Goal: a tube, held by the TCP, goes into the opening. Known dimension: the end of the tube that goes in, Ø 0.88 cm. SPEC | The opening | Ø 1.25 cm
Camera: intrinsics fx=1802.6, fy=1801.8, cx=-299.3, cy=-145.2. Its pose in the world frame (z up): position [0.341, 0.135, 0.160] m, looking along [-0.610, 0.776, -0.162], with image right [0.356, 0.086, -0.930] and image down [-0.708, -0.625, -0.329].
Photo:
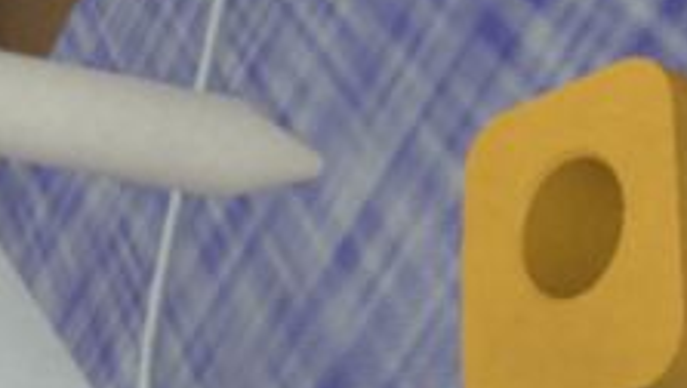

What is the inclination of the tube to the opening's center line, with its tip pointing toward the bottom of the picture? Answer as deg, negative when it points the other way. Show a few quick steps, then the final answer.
Tip at (316, 165)
20 mm back along its center line: (90, 121)
If it were straight, that would be at (107, 93)
The difference has a component of 32.1 px toward the bottom of the picture
At about 11.86 px/mm, that's 32.1 / 11.86 = 2.7 mm
Its rear end leans asin(2.7 / 20) = 8° that way, so its tip points toward the top of the picture
Answer: -8

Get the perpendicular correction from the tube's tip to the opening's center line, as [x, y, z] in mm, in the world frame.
[3.9, -1.3, 0.0]

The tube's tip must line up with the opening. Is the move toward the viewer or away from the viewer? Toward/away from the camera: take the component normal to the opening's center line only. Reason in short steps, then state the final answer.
Tip at (316, 165), opening at (565, 225)
Gap along the axis ≈ 21.7 mm
Pushed straight in, it lands at (532, 239)
Its miss has a component of 27.0 px away from the viewer
Scale that way ≈ 7.71 px/mm
Offset = 27.0 / 7.71 = 3.5 mm
Answer: Toward

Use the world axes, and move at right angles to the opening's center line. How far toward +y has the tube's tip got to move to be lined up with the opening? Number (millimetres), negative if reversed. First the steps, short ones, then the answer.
Move toward the bottom of the picture ≈ -2.1 mm, along [-0.76, -0.65, 0.00]
Move away from the viewer ≈ -3.5 mm, along [-0.65, 0.76, 0.00]
y: -2.1 × -0.65 + -3.5 × 0.76 = -1.3 mm
Answer: -1.3

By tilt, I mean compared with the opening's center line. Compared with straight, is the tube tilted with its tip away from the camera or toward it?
It's tilted with its tip toward the camera.

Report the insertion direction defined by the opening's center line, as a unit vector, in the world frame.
[0.00, 0.00, -1.00]
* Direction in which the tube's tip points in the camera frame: [0.98, 0.20, 0.06]
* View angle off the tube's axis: 67 deg
